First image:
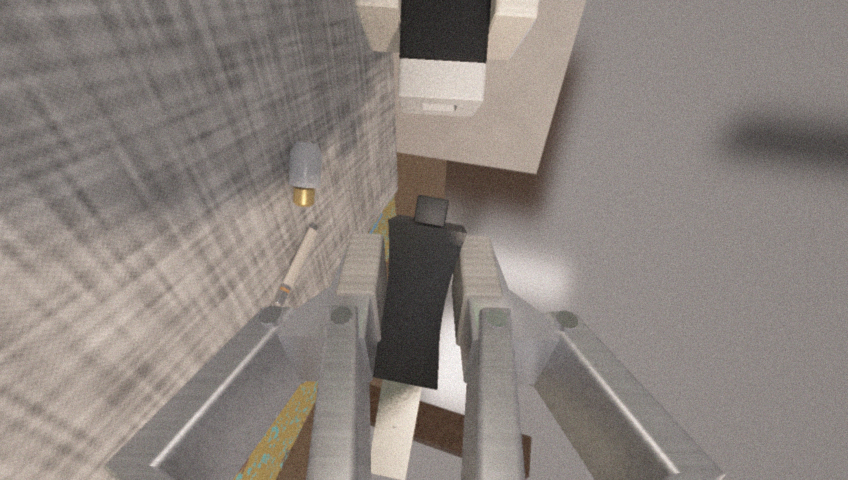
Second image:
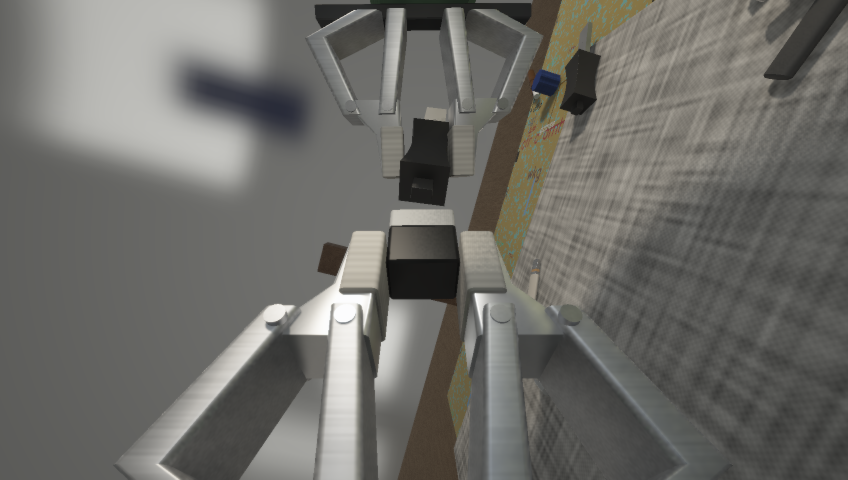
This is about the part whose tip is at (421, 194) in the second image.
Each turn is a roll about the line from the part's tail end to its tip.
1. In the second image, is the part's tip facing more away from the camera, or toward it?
Toward
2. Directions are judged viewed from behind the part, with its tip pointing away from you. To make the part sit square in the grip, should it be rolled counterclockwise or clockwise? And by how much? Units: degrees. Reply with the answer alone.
Clockwise, 5°
